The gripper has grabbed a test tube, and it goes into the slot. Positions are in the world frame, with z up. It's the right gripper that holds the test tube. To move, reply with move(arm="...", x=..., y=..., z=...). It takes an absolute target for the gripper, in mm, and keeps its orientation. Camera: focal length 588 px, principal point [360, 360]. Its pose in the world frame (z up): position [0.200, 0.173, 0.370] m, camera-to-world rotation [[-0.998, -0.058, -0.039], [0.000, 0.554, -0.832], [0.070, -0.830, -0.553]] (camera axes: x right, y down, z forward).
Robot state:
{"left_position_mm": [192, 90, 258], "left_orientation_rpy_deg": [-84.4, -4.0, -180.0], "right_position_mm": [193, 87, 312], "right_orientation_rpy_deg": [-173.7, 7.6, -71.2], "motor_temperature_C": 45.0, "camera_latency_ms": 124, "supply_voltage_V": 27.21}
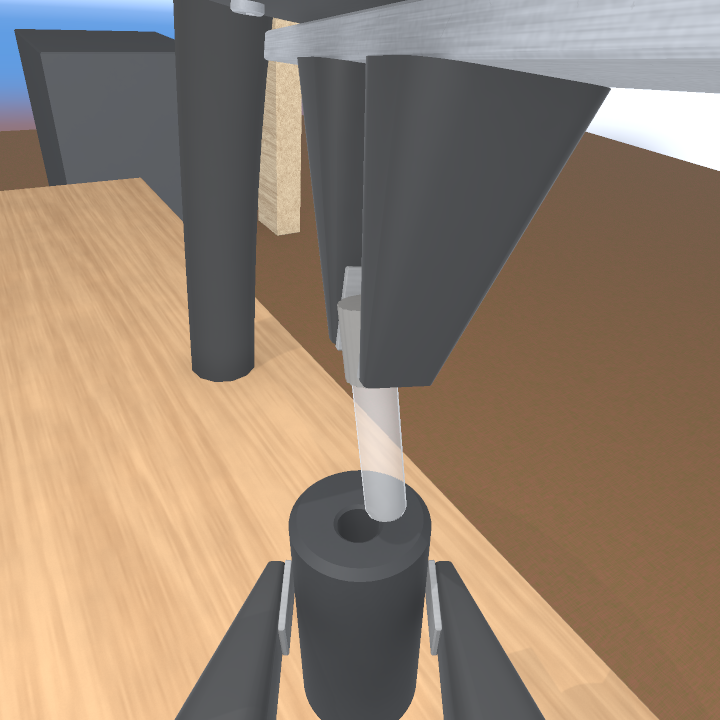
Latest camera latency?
124 ms
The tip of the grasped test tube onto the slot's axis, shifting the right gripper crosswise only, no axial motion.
move(arm="right", x=198, y=85, z=312)
